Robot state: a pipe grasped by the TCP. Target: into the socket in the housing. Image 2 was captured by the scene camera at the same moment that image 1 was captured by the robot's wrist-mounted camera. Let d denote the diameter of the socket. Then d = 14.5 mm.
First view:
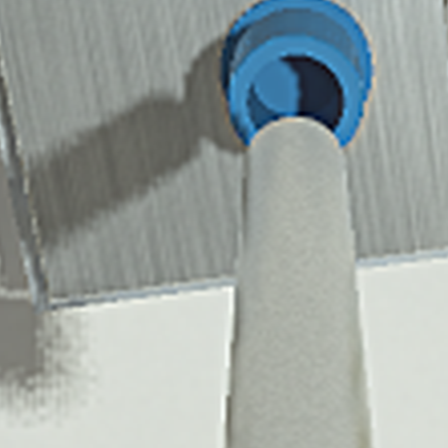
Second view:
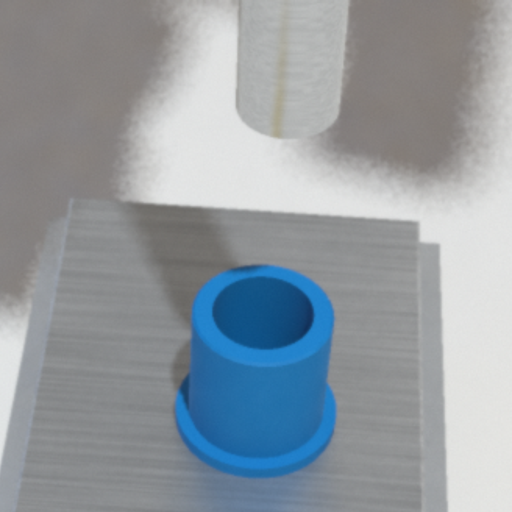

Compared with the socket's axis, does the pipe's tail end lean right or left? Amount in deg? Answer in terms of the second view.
left, 1°
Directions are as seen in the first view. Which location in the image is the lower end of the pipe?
[294, 166]
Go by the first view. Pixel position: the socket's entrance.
[295, 102]
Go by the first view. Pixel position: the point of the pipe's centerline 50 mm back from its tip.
[296, 309]
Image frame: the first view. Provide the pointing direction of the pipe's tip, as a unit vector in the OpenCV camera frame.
[-0.01, -0.36, 0.93]
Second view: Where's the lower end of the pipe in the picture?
[287, 105]
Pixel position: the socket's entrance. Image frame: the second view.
[263, 312]
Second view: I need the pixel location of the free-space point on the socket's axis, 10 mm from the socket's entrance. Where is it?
[267, 261]
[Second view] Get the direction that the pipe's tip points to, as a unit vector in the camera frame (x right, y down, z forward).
[0.01, 0.67, 0.75]
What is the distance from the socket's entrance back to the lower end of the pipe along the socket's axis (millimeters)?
37 mm
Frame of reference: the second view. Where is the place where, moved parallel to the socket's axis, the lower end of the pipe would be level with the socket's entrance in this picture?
[270, 313]
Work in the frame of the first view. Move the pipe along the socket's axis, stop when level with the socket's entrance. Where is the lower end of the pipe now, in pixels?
[295, 95]
